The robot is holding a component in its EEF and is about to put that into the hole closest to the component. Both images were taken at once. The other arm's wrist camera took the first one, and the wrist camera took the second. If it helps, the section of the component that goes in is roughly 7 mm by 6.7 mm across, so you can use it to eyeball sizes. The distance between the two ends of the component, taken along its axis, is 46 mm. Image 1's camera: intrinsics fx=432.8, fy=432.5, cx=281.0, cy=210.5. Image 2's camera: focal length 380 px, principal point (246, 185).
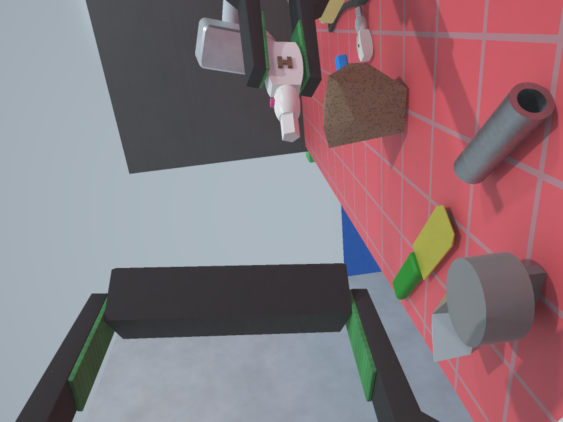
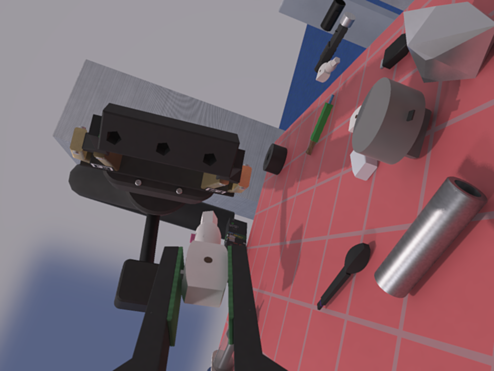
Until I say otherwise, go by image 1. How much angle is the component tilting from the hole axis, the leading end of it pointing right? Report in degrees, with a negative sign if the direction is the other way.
2

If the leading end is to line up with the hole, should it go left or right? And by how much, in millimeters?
0 mm

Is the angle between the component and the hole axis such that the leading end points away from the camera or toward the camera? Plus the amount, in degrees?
away, 4 deg

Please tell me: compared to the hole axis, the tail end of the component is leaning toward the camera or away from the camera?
toward

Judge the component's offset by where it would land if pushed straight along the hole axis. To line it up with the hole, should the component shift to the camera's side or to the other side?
the other side

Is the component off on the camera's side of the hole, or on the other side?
the camera's side
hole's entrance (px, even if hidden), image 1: (299, 273)
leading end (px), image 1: (290, 137)
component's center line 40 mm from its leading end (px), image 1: (281, 59)
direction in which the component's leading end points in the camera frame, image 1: [0.08, 0.90, -0.44]
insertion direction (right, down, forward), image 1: [0.05, 0.87, -0.50]
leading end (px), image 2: (208, 216)
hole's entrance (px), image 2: (209, 159)
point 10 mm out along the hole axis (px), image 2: (210, 166)
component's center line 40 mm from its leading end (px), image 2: (204, 283)
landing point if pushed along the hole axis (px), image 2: (206, 167)
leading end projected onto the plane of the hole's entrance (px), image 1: (300, 267)

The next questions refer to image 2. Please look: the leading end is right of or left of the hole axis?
left

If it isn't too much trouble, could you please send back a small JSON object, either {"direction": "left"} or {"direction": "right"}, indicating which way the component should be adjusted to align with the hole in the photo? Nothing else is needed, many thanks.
{"direction": "right"}
